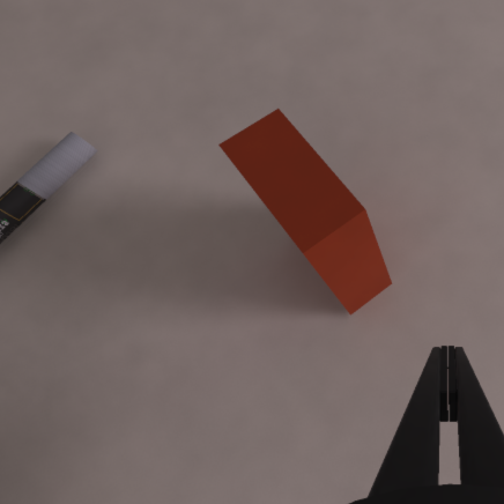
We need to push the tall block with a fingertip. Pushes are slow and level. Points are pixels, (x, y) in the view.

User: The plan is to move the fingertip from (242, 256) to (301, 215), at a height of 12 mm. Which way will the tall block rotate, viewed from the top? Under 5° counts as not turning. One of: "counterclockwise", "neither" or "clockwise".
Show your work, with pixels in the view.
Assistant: In the view, it goes mostly right.
The center of mass is at (319, 225). Projected to the push's height, it's at (334, 251).
The push's line passes above the center of mass.
Pushing right, above the center of mass, turns it clockwise.
Answer: clockwise
